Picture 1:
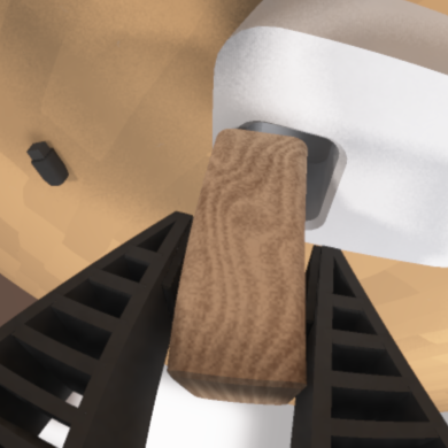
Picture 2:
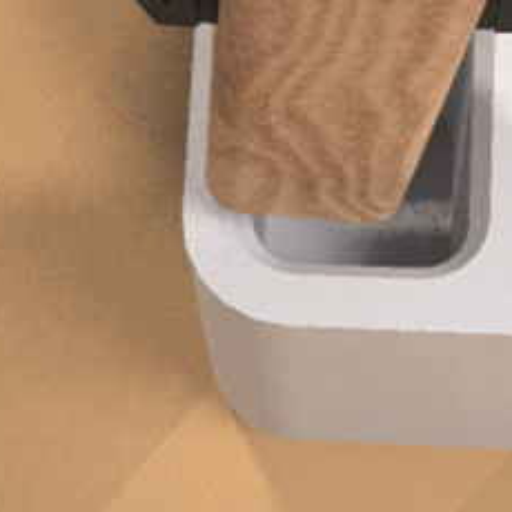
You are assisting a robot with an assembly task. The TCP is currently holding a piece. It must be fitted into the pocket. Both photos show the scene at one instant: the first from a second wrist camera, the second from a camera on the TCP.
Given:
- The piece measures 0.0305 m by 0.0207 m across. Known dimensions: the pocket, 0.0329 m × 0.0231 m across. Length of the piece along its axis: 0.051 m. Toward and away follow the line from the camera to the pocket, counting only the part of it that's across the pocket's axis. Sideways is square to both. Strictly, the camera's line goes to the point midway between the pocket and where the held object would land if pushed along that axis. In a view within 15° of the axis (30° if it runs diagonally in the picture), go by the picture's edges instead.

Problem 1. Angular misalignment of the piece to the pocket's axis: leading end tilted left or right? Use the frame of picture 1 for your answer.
left

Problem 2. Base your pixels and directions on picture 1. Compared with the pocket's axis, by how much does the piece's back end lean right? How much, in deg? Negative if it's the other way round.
7.5

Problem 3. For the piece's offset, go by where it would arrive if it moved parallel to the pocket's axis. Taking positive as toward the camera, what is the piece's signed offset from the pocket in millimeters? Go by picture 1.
+1.4 mm
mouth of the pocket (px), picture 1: (283, 183)
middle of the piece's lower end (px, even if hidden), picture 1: (258, 176)
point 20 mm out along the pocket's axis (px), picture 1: (266, 251)
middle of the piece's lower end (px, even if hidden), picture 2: (307, 86)
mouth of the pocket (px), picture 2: (365, 113)
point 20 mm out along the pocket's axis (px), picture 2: (372, 2)
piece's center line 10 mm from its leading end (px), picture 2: (319, 34)
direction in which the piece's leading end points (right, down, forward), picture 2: [-0.11, 0.17, 0.98]
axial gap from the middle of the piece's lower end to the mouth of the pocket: 1.4 mm
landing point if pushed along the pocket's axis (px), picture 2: (307, 93)
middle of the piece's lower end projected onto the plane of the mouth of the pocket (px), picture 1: (259, 172)
